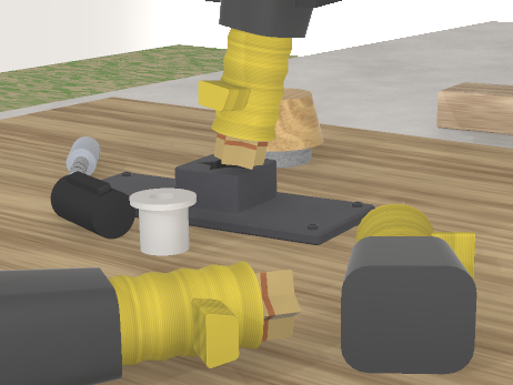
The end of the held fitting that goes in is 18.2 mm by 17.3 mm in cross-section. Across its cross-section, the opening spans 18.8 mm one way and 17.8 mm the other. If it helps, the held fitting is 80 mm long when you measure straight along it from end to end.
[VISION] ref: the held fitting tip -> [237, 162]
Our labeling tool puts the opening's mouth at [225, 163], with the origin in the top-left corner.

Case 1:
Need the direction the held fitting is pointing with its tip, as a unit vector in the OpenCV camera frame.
[-0.17, 0.94, 0.29]

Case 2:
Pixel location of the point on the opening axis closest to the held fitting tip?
[225, 155]

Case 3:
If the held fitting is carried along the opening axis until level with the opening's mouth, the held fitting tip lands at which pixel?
[238, 171]

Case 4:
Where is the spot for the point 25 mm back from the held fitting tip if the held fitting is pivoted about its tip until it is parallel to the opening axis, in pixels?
[236, 92]

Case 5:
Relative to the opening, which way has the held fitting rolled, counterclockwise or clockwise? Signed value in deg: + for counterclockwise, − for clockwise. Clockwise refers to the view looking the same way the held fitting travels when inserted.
-6.7

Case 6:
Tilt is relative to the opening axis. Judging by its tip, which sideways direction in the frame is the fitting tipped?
Left

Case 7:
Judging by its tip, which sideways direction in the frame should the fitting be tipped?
Right

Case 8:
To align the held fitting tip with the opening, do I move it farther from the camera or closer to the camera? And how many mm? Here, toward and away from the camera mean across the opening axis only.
12.7 mm farther

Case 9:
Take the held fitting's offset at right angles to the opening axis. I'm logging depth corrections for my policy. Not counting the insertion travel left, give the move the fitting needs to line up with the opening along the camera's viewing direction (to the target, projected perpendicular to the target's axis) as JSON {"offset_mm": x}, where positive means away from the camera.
{"offset_mm": 12.7}

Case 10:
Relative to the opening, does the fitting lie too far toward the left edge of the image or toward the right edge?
It lies too far toward the right edge.

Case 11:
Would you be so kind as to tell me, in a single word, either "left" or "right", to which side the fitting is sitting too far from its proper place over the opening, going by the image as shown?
right
